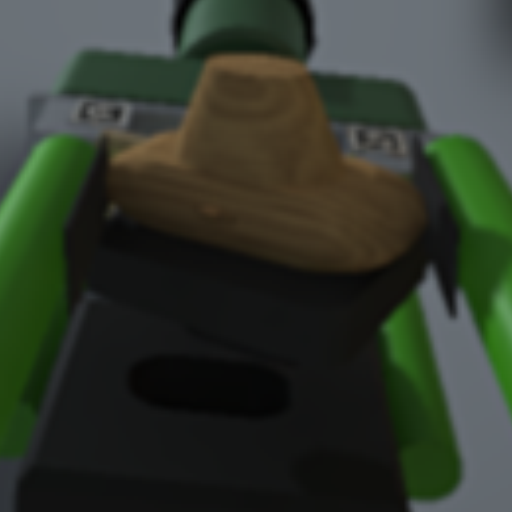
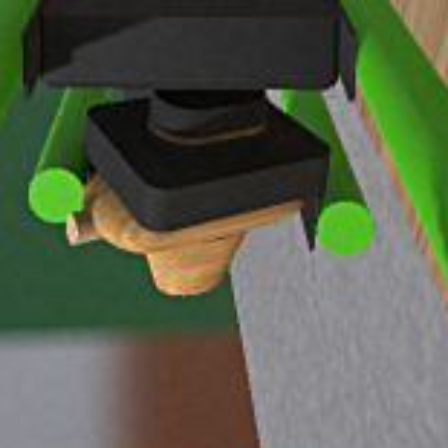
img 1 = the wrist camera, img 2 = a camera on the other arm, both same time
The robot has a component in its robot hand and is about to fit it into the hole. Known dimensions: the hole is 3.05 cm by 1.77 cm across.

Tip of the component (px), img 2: (211, 90)
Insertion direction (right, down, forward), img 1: [-0.10, 0.98, 0.20]
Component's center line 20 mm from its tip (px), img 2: (202, 169)

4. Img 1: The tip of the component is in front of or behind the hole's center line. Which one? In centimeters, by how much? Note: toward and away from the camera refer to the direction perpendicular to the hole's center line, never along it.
Behind, 0.1 cm

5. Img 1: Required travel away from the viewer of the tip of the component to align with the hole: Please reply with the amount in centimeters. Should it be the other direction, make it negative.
-0.1
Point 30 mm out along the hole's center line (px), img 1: (226, 227)

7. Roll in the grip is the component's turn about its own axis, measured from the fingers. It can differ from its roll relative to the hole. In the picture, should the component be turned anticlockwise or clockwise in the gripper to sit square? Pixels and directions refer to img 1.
anticlockwise
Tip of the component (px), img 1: (258, 329)

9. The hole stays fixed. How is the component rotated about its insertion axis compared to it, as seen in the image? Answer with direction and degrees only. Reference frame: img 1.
clockwise 30 degrees

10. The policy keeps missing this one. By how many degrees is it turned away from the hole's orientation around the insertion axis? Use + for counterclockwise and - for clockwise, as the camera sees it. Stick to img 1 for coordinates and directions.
-30°
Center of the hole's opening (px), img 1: (210, 384)
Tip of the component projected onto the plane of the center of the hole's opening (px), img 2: (211, 45)
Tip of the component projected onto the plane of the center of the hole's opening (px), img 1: (252, 387)
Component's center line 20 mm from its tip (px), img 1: (258, 223)
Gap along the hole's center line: 1.1 cm
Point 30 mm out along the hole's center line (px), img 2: (180, 164)

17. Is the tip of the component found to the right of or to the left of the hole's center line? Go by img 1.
Right

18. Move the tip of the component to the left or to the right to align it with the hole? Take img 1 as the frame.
Left
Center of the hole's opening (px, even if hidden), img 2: (180, 43)

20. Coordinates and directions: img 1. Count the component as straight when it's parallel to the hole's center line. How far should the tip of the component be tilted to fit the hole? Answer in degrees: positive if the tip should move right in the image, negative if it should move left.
-6°

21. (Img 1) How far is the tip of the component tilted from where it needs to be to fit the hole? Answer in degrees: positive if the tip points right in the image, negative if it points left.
+6°

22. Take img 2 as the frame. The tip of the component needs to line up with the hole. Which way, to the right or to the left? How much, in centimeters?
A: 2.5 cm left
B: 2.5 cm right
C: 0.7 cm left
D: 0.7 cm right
C

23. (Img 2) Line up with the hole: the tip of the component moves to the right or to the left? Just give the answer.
Left
